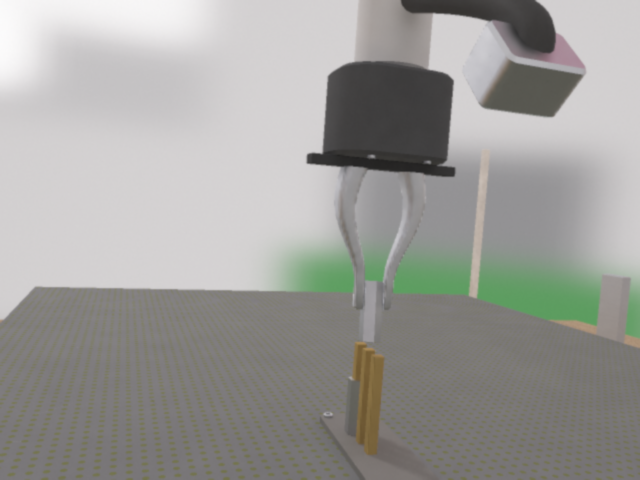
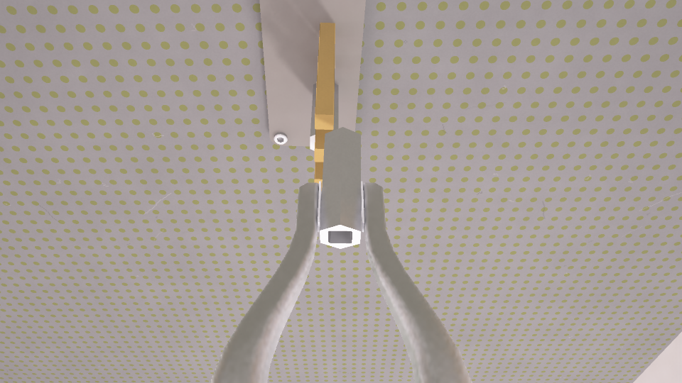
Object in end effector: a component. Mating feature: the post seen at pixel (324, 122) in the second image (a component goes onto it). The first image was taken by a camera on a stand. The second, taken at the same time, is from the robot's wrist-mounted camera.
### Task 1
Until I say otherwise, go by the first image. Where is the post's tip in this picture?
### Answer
(377,355)
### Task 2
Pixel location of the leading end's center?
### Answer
(369,341)
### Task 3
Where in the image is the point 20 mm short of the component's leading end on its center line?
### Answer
(370,308)
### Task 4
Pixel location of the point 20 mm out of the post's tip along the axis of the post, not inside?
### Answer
(380,323)
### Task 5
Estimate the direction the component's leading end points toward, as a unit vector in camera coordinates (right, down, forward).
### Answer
[-0.05, 1.00, -0.07]
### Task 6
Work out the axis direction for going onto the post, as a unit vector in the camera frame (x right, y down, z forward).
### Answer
[-0.07, 1.00, 0.06]
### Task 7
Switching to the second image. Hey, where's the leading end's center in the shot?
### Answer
(342,140)
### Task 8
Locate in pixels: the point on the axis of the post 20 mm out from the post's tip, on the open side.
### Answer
(322,163)
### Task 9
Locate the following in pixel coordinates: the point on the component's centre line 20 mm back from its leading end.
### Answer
(341,190)
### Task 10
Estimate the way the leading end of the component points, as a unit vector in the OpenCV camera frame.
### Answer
[0.02, -0.81, 0.59]
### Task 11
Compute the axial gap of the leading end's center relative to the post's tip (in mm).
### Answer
8.8
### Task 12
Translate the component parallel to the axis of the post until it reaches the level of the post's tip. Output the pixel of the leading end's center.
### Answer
(342,122)
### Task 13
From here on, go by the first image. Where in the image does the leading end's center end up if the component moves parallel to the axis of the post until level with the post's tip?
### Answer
(368,355)
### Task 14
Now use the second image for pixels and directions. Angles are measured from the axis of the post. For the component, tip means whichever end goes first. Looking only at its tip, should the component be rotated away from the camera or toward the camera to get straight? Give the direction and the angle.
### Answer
Away from the camera, 7°
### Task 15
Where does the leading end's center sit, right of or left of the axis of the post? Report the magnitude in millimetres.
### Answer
6.2 mm right
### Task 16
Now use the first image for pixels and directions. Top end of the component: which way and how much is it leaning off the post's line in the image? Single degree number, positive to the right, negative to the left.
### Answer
-2°
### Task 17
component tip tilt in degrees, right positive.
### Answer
2
